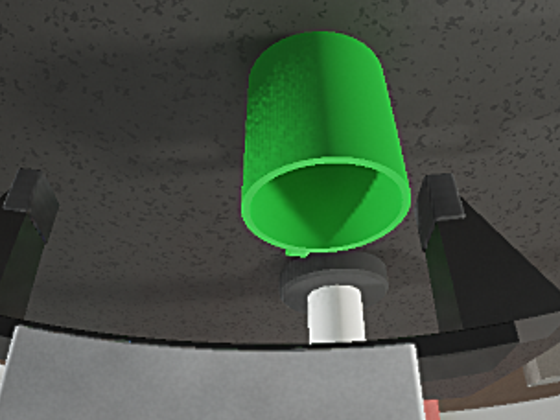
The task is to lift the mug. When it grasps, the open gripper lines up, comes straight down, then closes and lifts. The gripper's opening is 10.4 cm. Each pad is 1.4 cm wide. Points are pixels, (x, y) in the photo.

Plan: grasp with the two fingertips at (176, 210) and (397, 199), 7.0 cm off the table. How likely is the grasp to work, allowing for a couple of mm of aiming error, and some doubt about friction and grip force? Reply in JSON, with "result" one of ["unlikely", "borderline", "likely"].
{"result": "borderline"}
